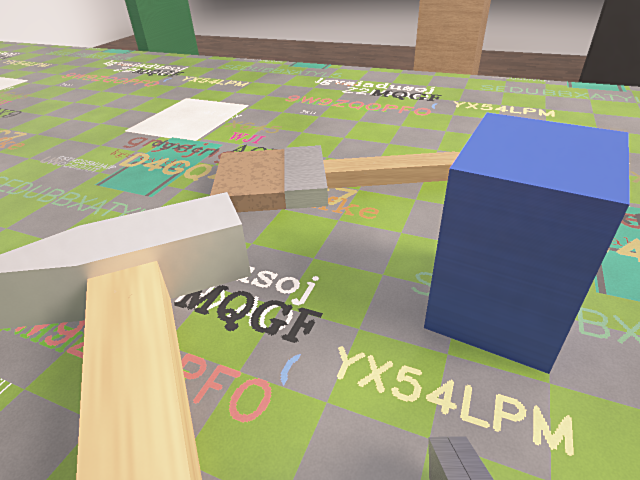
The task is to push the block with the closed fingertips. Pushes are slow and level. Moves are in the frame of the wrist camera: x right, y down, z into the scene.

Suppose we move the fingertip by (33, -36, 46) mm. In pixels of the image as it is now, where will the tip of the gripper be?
(494, 310)

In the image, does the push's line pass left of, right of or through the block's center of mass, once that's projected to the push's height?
Through it

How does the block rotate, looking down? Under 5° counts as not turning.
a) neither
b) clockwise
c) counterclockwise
a
